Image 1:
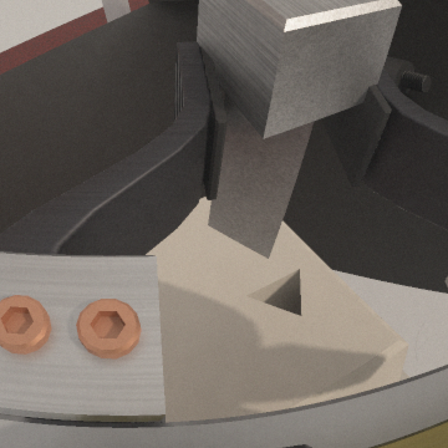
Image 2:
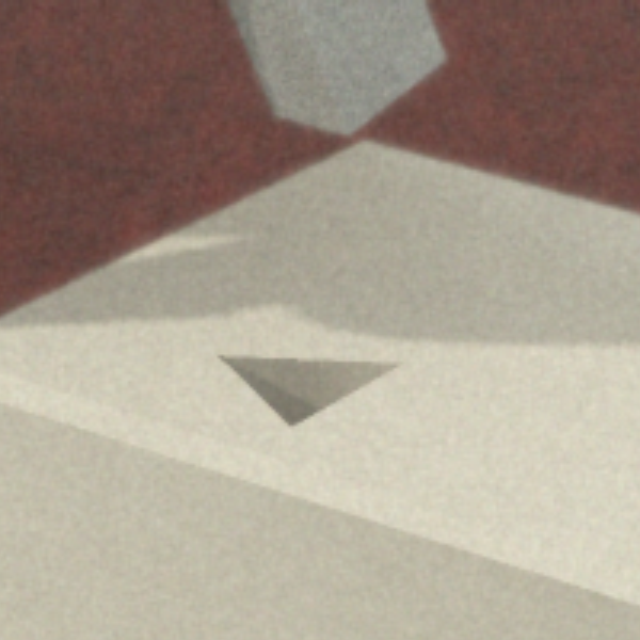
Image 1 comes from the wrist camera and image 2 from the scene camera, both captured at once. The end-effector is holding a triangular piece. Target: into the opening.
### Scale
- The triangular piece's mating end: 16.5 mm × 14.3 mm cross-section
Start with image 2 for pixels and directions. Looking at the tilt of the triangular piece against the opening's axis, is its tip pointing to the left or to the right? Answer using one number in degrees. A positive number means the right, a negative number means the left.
20

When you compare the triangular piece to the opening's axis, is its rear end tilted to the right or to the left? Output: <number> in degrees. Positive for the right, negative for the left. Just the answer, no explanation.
-20

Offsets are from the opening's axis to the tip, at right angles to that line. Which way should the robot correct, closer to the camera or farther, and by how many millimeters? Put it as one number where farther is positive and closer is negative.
-2.4 mm

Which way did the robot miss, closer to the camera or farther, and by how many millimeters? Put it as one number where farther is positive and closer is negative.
+2.4 mm

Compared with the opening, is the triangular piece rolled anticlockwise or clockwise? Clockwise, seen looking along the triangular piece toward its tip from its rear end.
Anticlockwise

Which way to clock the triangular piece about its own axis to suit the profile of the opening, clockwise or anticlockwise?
Clockwise

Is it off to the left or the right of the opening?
right

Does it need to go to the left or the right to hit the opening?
left

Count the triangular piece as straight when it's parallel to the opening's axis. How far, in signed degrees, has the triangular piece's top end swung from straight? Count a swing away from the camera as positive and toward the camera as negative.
+5°

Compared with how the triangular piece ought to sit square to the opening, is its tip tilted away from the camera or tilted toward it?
Toward it
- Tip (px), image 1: (248, 228)
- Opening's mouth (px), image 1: (282, 293)
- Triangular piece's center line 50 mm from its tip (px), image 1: (288, 49)
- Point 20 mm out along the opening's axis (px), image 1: (275, 242)
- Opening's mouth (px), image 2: (304, 381)
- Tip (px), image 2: (356, 103)
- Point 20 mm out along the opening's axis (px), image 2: (296, 174)
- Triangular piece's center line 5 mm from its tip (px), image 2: (335, 50)
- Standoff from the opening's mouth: 25.7 mm
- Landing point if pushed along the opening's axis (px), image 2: (363, 370)
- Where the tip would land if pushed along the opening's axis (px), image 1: (260, 295)

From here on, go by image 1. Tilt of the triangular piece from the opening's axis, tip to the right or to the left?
Left

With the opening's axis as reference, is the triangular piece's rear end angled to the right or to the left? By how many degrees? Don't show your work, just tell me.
Right, 15°
